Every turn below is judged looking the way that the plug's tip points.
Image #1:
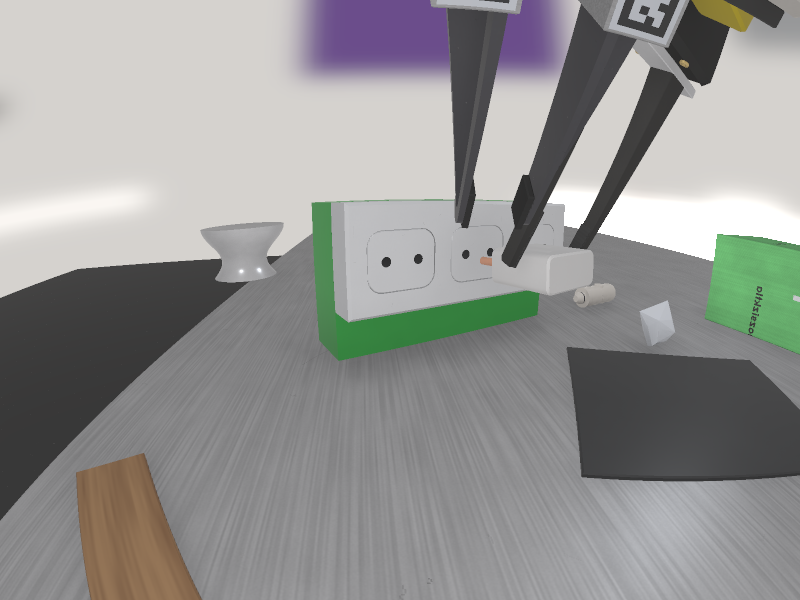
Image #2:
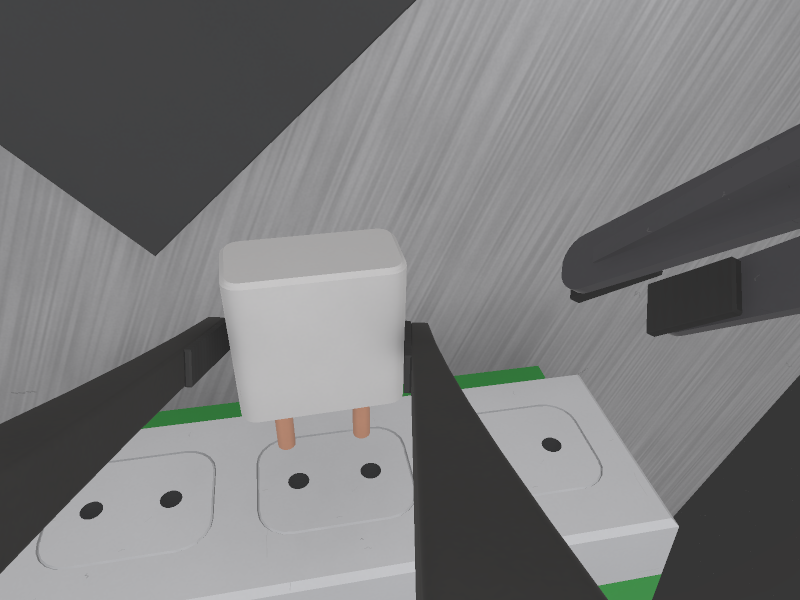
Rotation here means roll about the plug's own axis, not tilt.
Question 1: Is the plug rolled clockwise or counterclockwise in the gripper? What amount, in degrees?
counterclockwise, 13.6°
